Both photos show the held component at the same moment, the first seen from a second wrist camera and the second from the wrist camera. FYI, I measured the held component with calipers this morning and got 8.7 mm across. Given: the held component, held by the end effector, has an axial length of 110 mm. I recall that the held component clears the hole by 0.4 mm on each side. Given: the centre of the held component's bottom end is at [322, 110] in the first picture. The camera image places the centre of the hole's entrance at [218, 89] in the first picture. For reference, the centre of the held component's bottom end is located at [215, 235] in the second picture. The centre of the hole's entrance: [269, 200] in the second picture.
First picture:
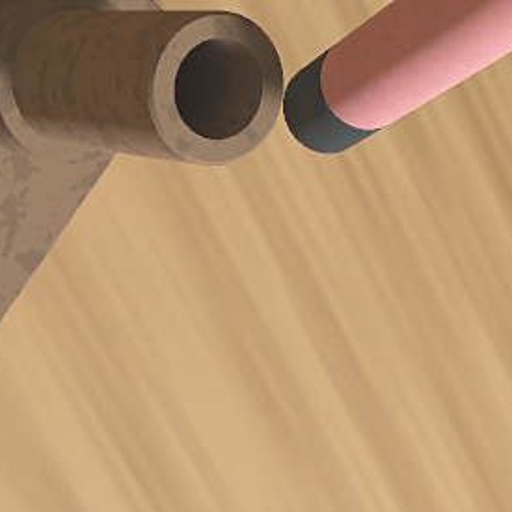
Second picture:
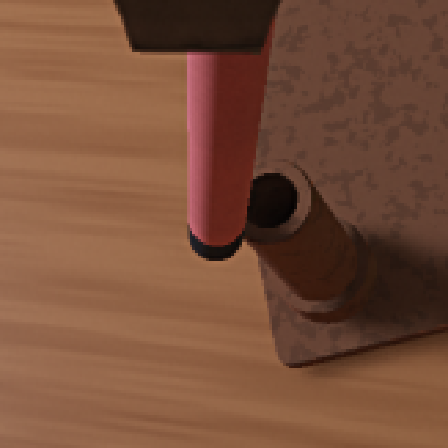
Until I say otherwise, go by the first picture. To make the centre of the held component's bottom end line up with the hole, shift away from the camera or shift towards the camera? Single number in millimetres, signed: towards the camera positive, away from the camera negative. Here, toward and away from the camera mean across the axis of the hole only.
10
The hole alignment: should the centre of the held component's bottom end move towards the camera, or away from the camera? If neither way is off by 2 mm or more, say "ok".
Towards
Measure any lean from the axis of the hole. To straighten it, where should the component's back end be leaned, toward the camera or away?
It should be leaned away from the camera.
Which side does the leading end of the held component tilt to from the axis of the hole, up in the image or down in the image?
Down
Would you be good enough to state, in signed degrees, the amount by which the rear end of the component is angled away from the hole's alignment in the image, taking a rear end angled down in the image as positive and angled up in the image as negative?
-15°
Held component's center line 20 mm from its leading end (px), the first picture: [405, 55]
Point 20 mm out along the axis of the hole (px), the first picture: [326, 97]
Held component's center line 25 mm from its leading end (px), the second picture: [218, 191]
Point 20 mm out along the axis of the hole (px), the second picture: [234, 156]
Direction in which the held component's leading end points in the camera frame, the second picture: [-0.04, 0.37, 0.93]
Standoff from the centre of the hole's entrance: 2 mm
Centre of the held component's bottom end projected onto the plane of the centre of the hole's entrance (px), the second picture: [220, 240]
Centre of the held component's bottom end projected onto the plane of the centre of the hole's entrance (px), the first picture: [309, 109]
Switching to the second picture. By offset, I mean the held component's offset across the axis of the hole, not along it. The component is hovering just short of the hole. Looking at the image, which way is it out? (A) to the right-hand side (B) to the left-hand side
B
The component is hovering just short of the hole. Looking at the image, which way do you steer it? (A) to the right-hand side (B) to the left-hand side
A
